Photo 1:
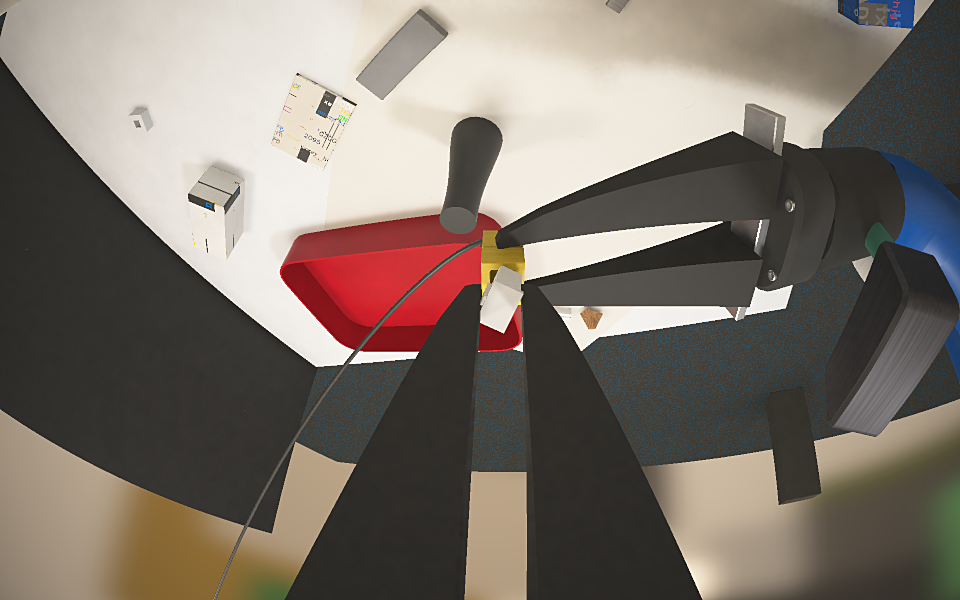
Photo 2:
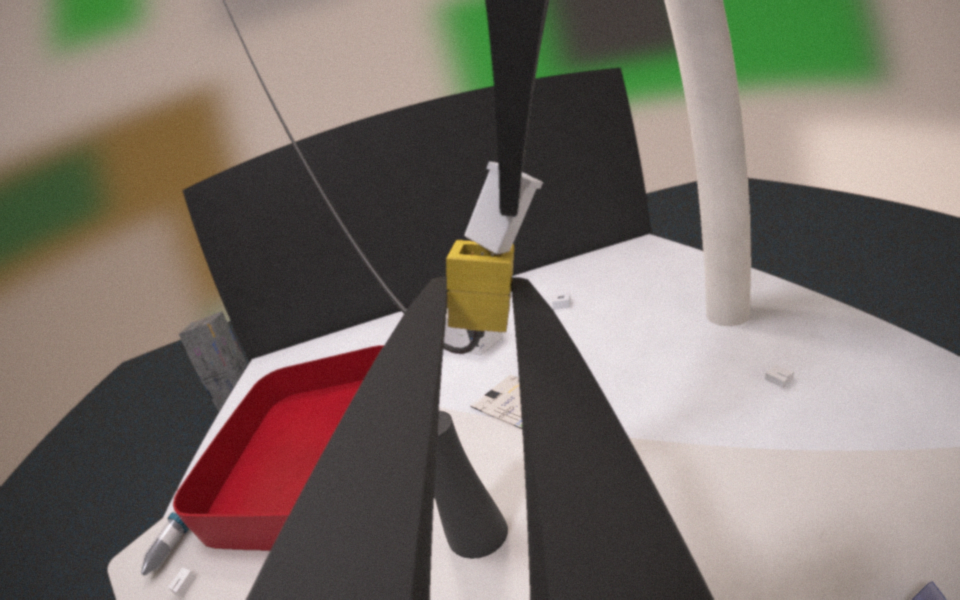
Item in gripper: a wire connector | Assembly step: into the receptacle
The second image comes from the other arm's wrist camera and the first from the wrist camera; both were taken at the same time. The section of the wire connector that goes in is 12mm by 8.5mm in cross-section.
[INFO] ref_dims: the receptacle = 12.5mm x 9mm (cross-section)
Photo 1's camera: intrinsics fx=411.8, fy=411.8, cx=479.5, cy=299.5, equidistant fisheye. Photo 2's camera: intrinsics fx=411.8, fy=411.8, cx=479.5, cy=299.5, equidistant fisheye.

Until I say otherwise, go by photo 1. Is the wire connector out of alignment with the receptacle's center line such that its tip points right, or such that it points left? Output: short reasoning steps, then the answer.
Tip at (504, 285)
20 mm back along its center line: (500, 304)
If it were straight, that would be at (505, 323)
The difference has a component of 5.1 px left
At about 3.36 px/mm, that's 5.1 / 3.36 = 1.5 mm
Its rear end leans asin(1.5 / 20) = 4° that way, so its tip points right
=> right

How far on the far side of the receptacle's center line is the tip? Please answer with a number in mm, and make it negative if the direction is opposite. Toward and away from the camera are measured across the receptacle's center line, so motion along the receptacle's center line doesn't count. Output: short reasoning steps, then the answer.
Photo 1: tip at (504, 285), receptacle at (502, 284)
Photo 2: tip at (487, 243), receptacle at (481, 250)
Let g be the gap along the axis, d the offset away from photo 1's camera, and s the offset to the right in photo 1
s ≈ 0.7 mm
In photo 1 it looks 0.2 mm out along the axis: 0.58 g + 0.82 d = 0.2
In photo 2 it looks 1.9 mm out along the axis: 0.93 g + 0.04 d - 0.36 s = 1.9
Solving: g = 2.4 mm, d = -1.4 mm
=> -1.4

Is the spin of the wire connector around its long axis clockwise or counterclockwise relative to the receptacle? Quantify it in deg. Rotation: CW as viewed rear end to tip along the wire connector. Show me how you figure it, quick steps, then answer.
Across its tip, its midline runs from (493, 280) to (516, 290)
Matched to the receptacle, that would run from (492, 284) to (517, 285)
So it's rolled about 23° clockwise
=> clockwise, 23 deg

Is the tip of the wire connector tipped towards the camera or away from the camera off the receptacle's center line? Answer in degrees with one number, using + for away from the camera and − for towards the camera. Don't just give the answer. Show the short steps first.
If it were straight, the wire connector would be seen about 35° from end-on
It's seen about 17° from end-on
Its rear end leans 35 - 17 = 18° towards the camera, so its tip points away from the camera
=> 18

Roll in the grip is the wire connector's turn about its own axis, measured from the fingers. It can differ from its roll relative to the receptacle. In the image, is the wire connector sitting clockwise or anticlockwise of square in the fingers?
clockwise

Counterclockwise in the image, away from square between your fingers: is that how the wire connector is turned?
No

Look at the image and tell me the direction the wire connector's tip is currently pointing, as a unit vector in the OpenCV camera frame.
[0.13, -0.32, 0.94]

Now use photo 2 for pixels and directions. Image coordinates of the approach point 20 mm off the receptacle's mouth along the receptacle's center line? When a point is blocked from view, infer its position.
(483, 184)

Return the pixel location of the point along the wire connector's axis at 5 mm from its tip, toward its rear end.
(493, 228)

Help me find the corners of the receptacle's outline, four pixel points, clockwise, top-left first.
(463, 243), (504, 246), (501, 257), (458, 254)

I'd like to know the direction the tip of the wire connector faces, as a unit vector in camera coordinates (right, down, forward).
[-0.35, 0.84, 0.41]

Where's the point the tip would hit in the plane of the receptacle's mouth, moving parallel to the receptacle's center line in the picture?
(486, 251)

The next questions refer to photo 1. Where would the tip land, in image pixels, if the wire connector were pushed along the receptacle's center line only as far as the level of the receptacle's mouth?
(504, 281)

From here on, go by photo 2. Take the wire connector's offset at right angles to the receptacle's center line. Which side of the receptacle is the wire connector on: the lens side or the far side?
the lens side

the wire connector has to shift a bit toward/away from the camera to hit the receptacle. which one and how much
away, 0.8 mm
